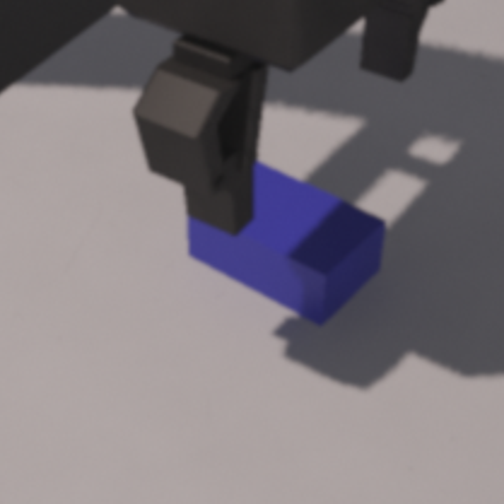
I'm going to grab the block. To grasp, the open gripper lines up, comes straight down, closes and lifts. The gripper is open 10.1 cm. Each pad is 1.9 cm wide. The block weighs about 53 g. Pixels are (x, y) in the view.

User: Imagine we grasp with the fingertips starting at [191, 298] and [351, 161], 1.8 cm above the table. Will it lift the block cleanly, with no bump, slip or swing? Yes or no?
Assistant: Yes
